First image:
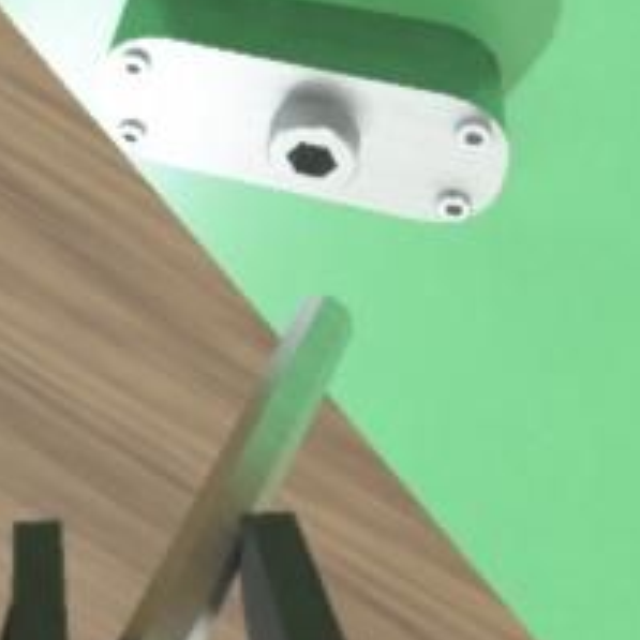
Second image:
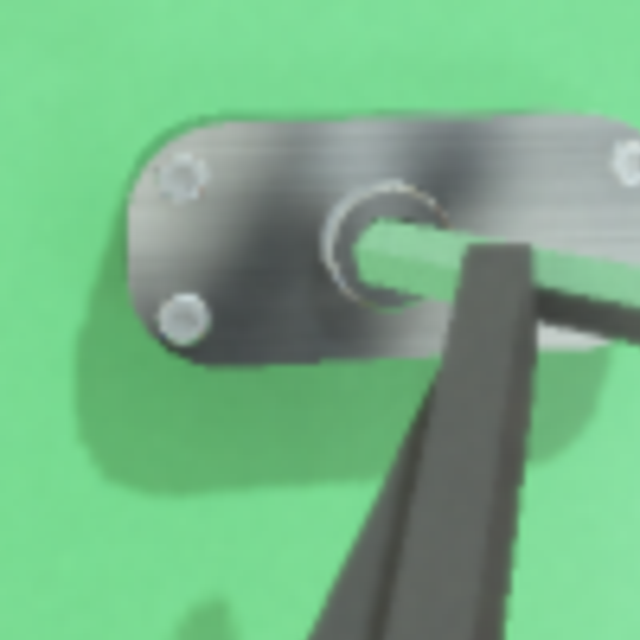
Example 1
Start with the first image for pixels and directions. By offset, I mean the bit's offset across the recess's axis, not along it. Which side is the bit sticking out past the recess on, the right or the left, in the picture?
right
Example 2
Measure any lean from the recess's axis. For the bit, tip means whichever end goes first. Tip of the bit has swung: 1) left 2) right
2
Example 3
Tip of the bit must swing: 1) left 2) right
1
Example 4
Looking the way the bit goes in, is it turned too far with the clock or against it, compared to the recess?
With it
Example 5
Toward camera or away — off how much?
3 mm away from the camera.
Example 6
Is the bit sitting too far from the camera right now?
Yes
